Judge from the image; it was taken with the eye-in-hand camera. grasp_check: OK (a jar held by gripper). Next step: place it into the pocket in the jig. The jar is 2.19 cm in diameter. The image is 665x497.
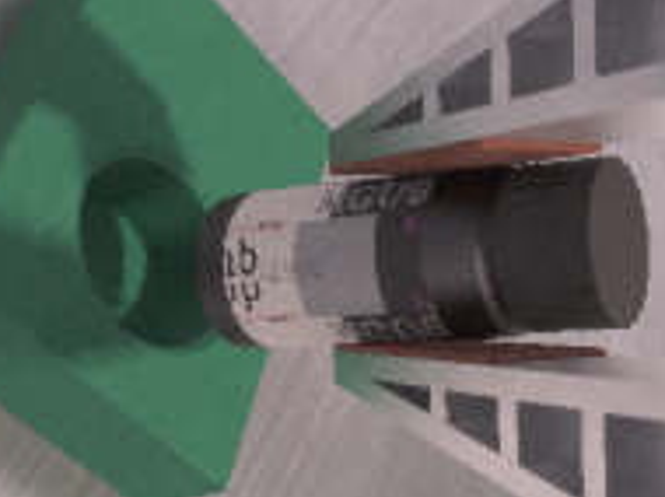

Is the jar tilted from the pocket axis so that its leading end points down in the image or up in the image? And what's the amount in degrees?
12° up
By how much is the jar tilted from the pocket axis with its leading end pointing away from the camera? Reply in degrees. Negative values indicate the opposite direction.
0
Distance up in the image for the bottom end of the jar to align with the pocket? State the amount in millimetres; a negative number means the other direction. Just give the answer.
6.7
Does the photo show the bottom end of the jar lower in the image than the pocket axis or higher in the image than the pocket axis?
lower
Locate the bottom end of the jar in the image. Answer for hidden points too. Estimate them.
(233, 271)
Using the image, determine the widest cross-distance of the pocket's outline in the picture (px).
198
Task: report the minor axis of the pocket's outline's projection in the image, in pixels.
134
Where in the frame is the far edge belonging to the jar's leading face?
(268, 257)
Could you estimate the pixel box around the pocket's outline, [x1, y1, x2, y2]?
[85, 154, 231, 344]
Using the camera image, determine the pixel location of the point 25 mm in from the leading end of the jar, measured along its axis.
(383, 260)
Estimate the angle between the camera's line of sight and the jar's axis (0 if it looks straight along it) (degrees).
52
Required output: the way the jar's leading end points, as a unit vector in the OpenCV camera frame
[-0.86, 0.06, 0.50]
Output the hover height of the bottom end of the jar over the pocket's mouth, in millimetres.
11.9
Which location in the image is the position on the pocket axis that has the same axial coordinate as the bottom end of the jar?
(221, 225)
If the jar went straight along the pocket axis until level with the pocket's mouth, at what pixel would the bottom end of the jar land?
(174, 293)
